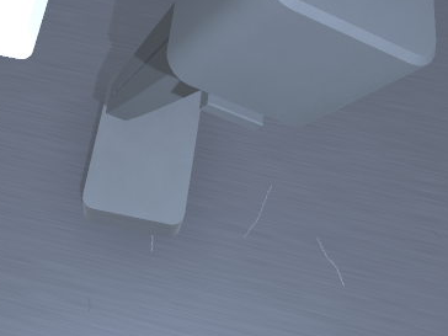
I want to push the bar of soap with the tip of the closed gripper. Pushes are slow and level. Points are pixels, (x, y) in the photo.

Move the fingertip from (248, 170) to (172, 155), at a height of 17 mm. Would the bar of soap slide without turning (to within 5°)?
Yes
